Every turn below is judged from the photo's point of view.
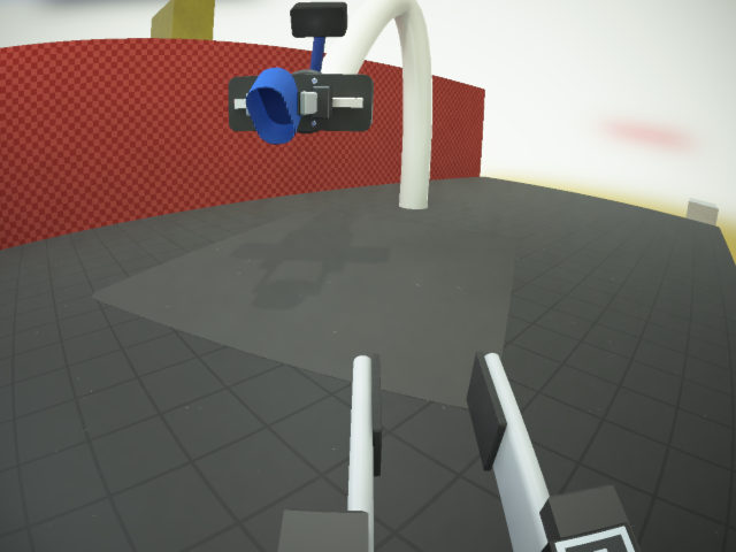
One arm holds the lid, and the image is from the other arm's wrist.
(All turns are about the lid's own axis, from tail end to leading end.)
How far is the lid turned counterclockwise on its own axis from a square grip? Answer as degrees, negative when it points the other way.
12

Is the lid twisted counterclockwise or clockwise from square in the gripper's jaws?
counterclockwise
